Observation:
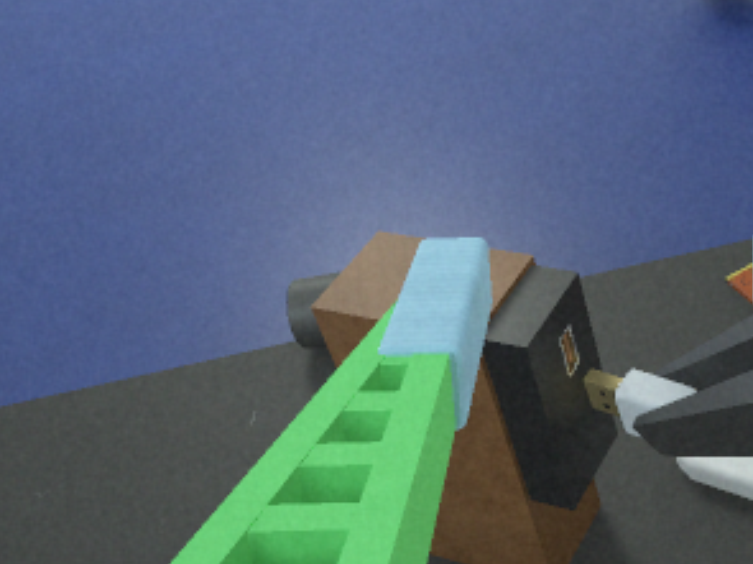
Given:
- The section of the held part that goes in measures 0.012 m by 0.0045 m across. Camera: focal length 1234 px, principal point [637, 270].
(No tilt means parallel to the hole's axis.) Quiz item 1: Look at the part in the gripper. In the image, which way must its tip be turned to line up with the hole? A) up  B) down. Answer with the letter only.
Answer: B
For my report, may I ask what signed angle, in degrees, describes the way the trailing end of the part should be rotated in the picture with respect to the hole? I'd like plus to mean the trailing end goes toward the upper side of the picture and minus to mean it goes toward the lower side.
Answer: +6°
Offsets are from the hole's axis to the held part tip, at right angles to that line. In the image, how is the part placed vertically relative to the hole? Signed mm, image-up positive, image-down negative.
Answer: -8 mm
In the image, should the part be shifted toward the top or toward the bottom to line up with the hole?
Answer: Toward the top
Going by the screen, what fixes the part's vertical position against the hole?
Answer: Bring it higher
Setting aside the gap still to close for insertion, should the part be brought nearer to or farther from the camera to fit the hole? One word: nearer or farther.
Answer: nearer
